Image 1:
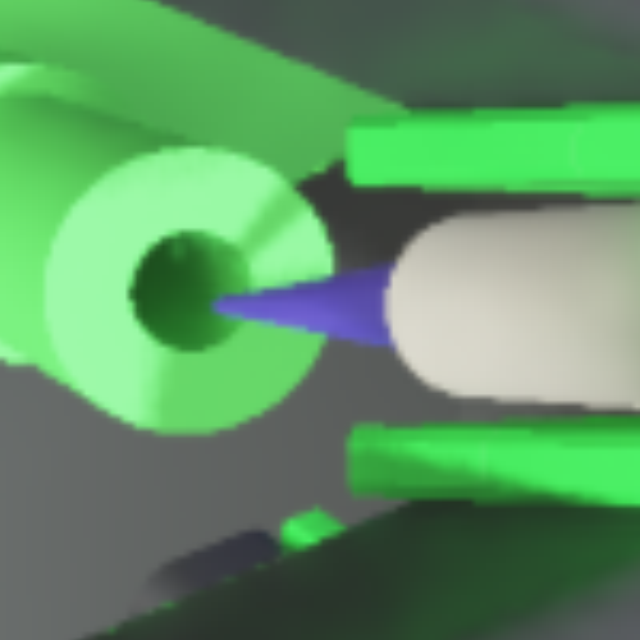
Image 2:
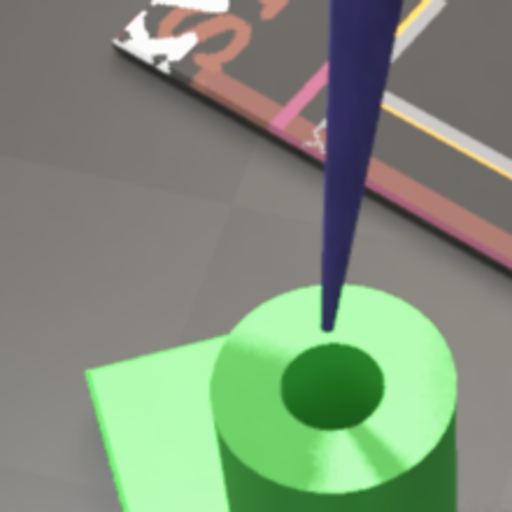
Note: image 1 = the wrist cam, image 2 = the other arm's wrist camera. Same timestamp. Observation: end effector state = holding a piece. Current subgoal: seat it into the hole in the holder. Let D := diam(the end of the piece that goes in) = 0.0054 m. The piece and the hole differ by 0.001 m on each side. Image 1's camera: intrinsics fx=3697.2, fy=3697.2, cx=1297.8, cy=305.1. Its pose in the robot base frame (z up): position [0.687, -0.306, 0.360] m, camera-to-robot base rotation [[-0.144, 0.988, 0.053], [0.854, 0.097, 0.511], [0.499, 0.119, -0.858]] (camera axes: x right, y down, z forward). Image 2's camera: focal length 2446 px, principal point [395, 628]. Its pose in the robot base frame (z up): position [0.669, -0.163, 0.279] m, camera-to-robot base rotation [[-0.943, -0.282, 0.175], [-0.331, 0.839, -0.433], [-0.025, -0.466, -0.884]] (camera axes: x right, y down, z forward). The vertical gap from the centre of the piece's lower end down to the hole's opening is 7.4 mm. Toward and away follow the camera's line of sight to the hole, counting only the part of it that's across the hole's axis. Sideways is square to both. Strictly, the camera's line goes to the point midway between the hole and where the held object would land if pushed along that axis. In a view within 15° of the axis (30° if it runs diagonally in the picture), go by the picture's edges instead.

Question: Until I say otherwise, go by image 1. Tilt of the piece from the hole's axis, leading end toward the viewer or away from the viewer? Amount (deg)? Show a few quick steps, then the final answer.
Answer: Leading end at [224, 305]
50 mm back along its center line: [490, 305]
If it were straight, that would be at [491, 432]
The difference has a component of 55.0 px toward the viewer
At about 20.49 px/mm, that's 55.0 / 20.49 = 2.7 mm
Its rear end leans asin(2.7 / 50) = 3° that way, so its leading end points away from the viewer
=> 3° away
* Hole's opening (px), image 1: [192, 291]
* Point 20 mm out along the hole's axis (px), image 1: [279, 332]
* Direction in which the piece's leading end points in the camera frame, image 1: [-0.50, 0.00, 0.87]
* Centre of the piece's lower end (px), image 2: [327, 326]
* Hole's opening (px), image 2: [332, 386]
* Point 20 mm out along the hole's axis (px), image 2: [317, 209]
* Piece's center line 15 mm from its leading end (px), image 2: [343, 192]
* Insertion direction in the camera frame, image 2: [0.03, 0.47, 0.88]
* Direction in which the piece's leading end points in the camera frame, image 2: [-0.09, 0.44, 0.89]
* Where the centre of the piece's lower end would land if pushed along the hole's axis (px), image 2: [332, 387]
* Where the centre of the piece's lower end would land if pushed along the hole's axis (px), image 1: [193, 290]

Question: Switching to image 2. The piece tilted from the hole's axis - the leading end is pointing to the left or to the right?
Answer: Left

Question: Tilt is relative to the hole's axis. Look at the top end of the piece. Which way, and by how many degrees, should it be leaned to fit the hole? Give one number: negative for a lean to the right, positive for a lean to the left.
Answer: +7°
